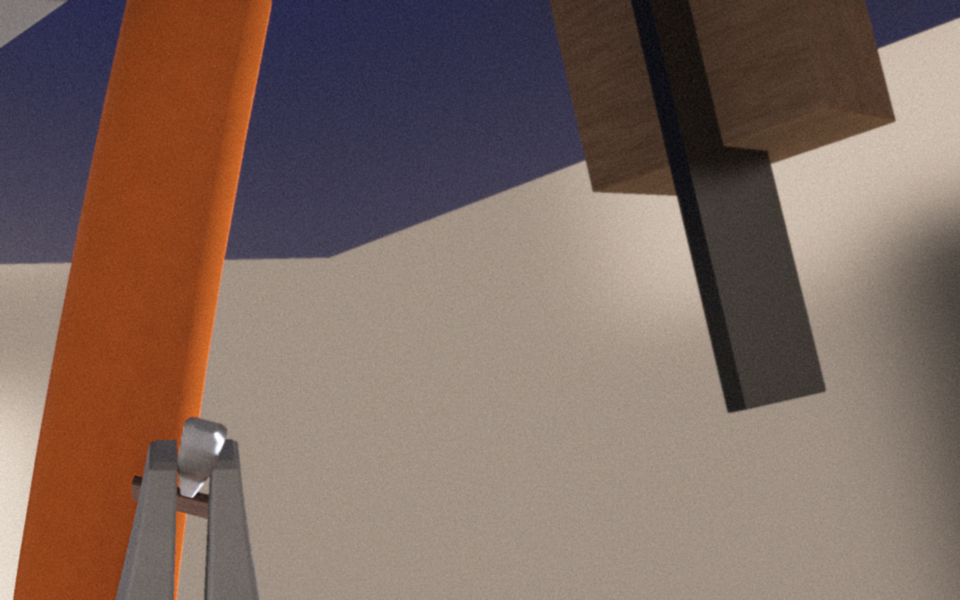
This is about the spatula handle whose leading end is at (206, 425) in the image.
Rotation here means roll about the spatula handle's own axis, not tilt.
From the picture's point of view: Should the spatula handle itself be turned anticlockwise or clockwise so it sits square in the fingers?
anticlockwise
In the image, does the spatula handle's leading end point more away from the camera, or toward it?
toward
